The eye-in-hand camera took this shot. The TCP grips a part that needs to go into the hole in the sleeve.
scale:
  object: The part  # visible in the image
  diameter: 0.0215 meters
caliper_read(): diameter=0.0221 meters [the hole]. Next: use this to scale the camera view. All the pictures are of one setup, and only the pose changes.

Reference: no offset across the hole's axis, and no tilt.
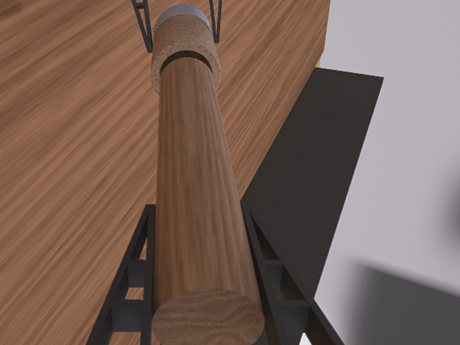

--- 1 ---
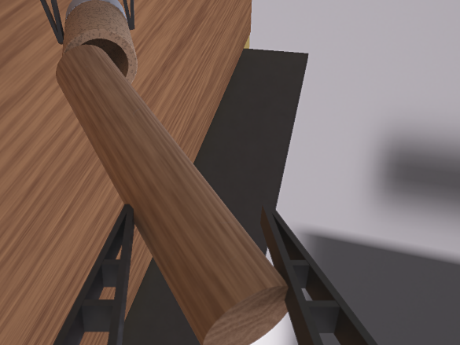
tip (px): (84, 71)
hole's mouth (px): (100, 66)
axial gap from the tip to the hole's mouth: 4 mm

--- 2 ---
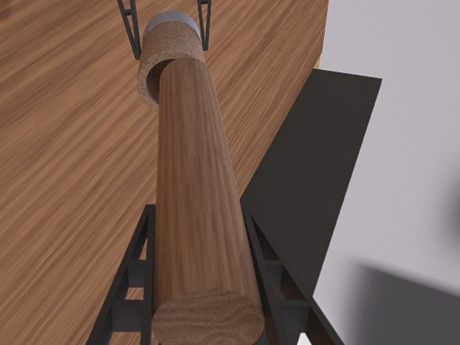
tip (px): (186, 82)
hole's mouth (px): (172, 84)
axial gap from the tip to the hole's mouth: 2 mm

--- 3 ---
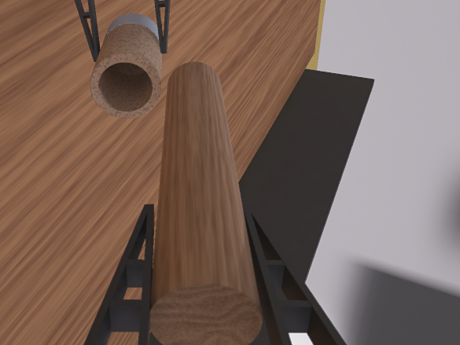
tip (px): (193, 87)
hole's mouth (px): (125, 87)
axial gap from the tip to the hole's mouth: 2 mm
